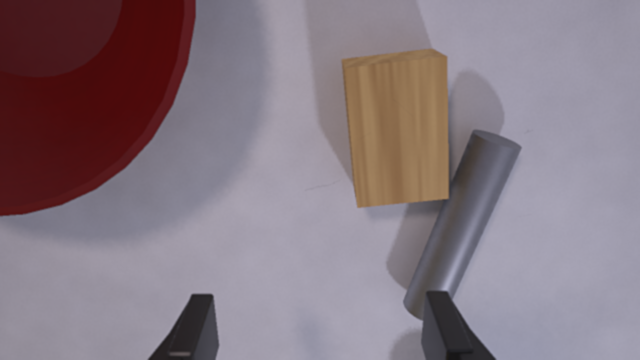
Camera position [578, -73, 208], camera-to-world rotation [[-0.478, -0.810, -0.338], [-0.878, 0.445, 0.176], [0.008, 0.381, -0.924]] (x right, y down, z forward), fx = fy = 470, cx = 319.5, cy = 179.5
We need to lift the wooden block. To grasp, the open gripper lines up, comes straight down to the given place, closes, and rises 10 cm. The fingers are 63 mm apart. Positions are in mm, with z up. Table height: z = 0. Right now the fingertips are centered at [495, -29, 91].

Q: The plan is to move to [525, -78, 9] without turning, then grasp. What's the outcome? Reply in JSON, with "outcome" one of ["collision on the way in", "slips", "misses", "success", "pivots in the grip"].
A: {"outcome": "success"}

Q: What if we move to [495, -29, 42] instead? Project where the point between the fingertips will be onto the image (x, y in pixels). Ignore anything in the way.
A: [318, 240]

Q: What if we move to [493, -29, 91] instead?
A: [323, 323]
